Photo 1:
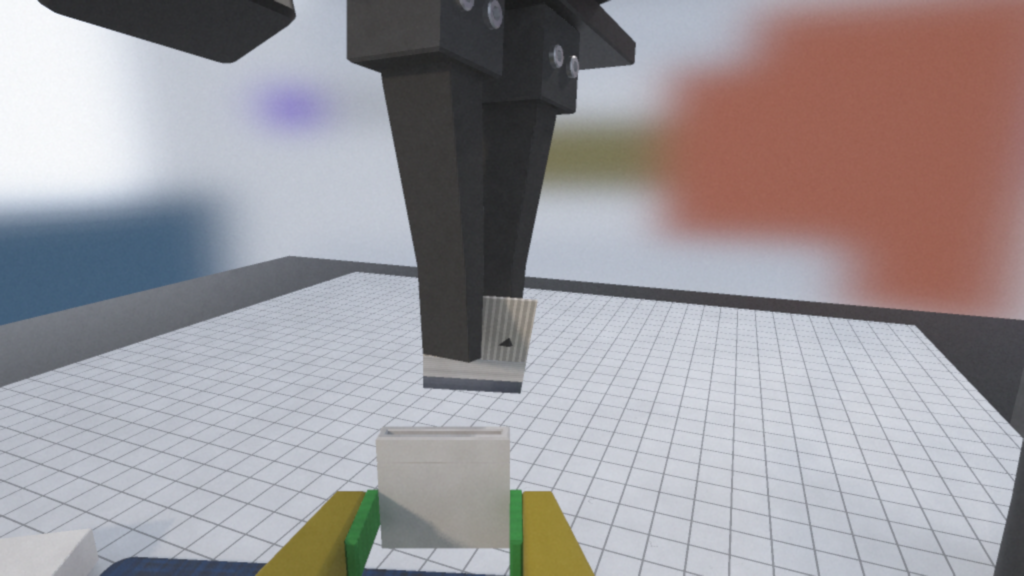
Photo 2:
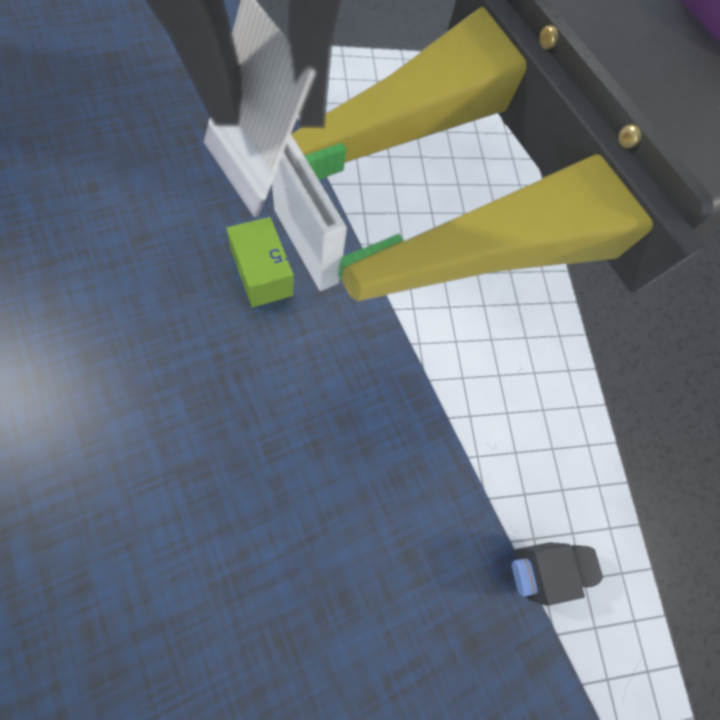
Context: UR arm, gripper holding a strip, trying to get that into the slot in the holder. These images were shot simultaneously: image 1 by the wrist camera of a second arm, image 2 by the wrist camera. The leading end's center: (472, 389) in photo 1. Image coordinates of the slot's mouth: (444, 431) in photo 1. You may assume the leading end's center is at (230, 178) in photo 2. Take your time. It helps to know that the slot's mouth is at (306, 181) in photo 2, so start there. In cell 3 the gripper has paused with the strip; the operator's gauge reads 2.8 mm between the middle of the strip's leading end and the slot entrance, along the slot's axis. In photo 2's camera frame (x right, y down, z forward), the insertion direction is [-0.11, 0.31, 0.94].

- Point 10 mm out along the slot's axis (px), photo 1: (442, 382)
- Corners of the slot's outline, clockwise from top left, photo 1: (388, 429), (501, 429), (501, 433), (386, 433)
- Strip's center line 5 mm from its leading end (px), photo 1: (473, 374)
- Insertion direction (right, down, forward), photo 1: [0.00, 0.98, 0.21]
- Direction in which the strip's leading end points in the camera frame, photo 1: [-0.11, 0.75, 0.65]
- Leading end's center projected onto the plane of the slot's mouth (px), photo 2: (232, 187)
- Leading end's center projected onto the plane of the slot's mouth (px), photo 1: (472, 401)
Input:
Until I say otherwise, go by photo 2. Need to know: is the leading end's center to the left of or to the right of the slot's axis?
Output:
Left
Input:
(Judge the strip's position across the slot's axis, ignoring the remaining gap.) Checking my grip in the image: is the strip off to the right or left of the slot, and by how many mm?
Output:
Left, 14.5 mm
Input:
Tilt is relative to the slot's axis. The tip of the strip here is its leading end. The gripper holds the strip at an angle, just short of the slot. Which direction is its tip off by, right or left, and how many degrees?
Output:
Left, 24 degrees
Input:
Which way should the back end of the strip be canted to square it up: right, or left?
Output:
It should be canted left.
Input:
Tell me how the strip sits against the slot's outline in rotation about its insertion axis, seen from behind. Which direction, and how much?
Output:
Counterclockwise, 2 degrees
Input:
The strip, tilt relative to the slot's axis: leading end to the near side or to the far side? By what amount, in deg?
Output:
17 degrees to the near side
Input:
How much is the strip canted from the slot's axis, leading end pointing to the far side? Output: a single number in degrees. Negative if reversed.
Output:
-17
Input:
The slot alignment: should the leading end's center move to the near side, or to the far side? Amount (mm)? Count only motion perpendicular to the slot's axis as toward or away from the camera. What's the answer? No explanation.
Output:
0.6 mm to the far side
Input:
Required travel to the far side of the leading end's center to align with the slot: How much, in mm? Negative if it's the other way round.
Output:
+0.6
